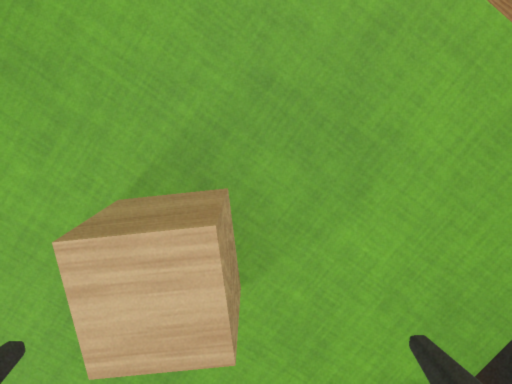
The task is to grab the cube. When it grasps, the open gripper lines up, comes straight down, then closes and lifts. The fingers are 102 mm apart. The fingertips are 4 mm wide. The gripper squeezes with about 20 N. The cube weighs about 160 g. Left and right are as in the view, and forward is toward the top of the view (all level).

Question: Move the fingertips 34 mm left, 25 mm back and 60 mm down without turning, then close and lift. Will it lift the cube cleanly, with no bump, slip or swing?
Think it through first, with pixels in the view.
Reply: Open fingertips: [48, 304] and [269, 300]
Their height above the table: 48 mm
Way in: clear.
The fingers overlap it by 16 mm from their tips.
Width at the pads: 64 mm
Once gripped, the pads press on it about 5° from head-on.
Weight: about 160 g
Center of mass: [168, 270], 8 mm horizontally from the middle of where it's gripped
The pads can hold that.
Answer: Yes.
